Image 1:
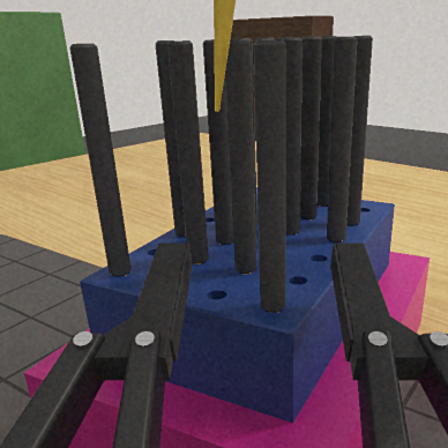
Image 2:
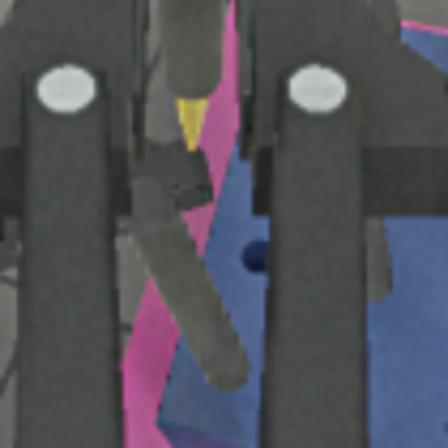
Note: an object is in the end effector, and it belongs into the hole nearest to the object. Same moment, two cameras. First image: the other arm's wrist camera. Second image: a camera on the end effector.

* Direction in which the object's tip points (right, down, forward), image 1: [-0.10, 0.95, 0.29]
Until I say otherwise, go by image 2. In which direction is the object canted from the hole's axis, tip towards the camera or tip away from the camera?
Away
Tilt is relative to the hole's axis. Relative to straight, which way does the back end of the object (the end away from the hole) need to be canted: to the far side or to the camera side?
Far side
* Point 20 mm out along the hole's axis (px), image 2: [244, 217]
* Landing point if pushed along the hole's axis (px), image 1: [228, 299]
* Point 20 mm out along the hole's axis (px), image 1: [213, 241]
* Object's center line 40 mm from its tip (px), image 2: [192, 43]
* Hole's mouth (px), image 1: [217, 294]
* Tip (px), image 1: [217, 111]
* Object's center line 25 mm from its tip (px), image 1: [223, 14]
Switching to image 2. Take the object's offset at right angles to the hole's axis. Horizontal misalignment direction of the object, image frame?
left
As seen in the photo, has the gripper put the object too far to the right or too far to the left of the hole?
It has put it too far to the left.
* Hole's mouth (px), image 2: [259, 256]
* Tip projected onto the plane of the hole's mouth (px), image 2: [247, 281]
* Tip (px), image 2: [192, 146]
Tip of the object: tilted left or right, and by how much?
Left by 7°
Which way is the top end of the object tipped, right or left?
It's tipped right.
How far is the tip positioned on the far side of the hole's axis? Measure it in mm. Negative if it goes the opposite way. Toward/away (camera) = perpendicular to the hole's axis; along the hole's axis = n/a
-3.5
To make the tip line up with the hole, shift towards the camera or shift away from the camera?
Away
